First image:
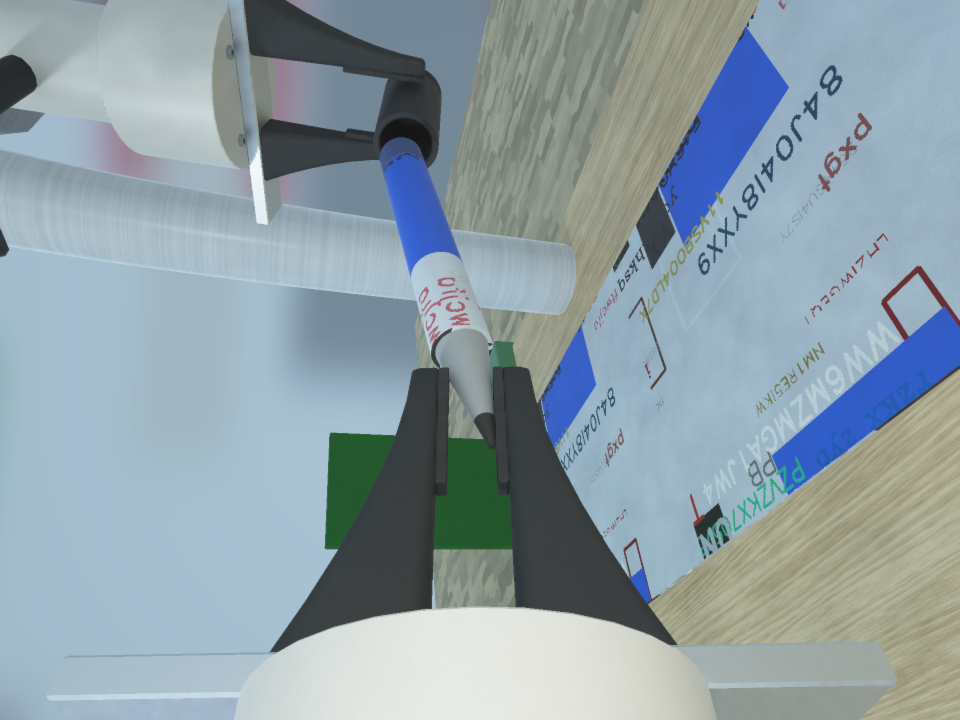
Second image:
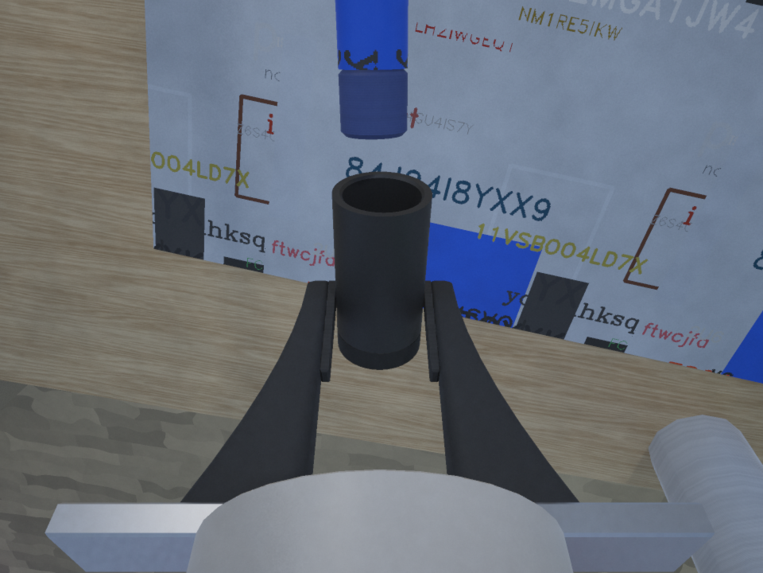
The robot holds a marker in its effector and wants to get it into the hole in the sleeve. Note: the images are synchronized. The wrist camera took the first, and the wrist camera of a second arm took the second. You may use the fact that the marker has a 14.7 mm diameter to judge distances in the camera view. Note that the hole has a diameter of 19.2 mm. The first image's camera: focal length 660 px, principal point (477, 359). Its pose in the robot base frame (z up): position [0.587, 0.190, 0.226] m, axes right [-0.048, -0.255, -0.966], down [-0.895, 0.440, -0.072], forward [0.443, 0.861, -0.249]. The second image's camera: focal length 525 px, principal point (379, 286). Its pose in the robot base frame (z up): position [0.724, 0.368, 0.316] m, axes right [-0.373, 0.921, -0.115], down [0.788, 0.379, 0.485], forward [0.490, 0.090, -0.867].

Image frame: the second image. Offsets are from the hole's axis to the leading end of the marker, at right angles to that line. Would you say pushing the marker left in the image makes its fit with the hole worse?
Yes
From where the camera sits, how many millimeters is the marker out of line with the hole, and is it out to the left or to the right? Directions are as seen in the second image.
2.1 mm, to the left
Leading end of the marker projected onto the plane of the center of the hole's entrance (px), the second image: (373, 194)
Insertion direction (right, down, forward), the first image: [-0.02, -0.67, 0.74]
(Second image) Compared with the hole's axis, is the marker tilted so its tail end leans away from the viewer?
Yes
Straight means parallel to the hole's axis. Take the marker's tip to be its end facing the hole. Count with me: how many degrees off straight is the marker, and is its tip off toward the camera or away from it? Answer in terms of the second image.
12 degrees, toward the camera.
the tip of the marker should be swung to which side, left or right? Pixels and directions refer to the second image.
left
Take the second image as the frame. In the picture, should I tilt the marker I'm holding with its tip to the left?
Yes
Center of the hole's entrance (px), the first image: (405, 144)
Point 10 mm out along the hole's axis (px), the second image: (383, 152)
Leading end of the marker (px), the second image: (374, 134)
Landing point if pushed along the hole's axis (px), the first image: (403, 139)
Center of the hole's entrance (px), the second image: (382, 192)
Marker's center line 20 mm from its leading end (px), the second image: (372, 34)
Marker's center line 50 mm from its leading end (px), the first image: (423, 229)
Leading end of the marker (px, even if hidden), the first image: (400, 156)
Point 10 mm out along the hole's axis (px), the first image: (404, 156)
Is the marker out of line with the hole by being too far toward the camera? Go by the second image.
Yes
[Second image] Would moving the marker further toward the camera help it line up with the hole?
No
